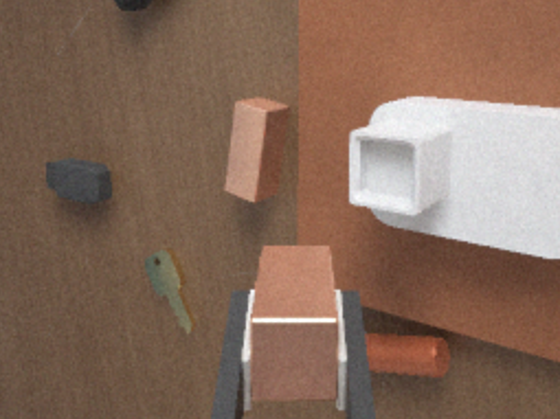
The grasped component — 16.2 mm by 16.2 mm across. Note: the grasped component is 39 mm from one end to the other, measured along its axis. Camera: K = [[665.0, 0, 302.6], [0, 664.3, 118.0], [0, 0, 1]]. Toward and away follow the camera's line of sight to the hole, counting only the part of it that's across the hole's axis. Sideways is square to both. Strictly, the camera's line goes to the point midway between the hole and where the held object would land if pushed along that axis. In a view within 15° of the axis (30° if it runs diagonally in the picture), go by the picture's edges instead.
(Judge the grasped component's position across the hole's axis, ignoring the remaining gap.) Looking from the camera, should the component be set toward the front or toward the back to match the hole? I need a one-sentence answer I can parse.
It should be set toward the front.
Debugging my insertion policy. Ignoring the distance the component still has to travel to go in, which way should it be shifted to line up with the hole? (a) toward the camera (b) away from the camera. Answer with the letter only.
a
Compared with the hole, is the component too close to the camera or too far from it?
Too far
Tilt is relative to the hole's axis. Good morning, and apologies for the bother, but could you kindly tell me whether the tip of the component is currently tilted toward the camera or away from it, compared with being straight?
Away
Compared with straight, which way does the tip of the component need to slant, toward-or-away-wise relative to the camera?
Toward the camera
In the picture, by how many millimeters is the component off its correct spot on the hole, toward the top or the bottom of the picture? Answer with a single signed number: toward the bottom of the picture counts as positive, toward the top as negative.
+14 mm
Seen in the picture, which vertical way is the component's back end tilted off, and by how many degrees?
Down, 18°
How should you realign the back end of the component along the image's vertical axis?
Tilt it up
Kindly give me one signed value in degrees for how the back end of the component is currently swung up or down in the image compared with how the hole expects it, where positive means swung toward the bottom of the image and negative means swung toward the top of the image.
+18°
